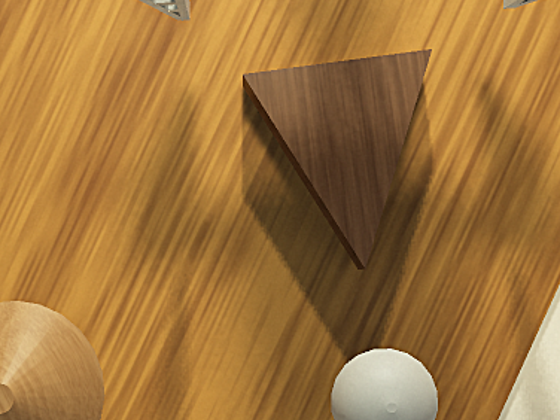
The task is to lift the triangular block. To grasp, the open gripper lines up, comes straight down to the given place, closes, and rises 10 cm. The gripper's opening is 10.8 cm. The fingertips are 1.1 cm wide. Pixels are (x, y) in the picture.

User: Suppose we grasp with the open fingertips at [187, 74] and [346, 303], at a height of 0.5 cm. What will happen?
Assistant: The fingers miss it, and close on air.
